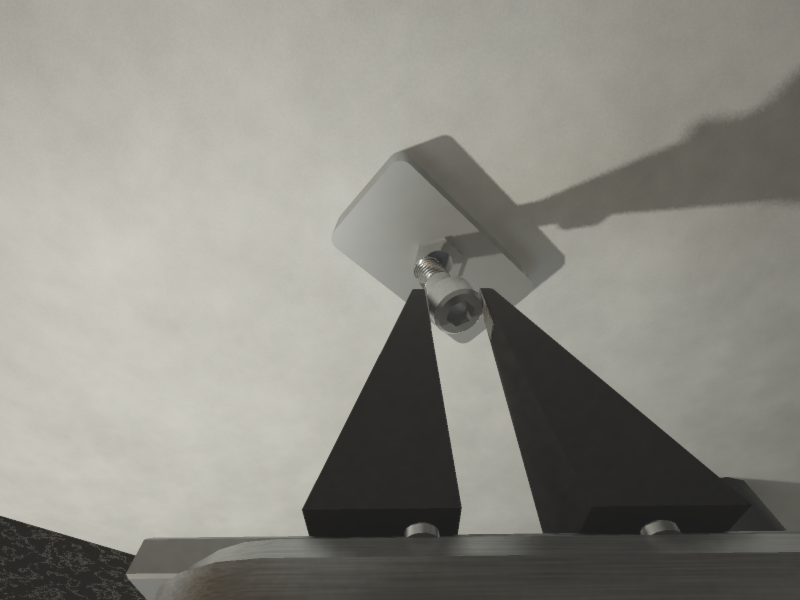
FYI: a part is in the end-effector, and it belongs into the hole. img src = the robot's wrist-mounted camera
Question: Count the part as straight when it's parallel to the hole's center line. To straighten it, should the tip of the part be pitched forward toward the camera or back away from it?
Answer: The tip should be pitched back away from the camera.

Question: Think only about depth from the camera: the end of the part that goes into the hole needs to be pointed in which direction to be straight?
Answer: Away from the camera

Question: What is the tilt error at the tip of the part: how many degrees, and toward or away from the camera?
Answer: 4° toward the camera

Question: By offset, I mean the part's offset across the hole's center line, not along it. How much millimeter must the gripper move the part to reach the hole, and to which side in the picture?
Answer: 5 mm to the right

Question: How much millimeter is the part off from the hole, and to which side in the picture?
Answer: 5 mm to the left

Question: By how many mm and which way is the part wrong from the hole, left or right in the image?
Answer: 5 mm left

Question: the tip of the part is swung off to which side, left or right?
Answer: left

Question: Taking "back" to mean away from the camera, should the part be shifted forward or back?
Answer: back

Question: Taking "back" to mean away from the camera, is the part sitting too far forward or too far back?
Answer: too far forward

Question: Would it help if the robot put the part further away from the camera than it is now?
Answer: Yes
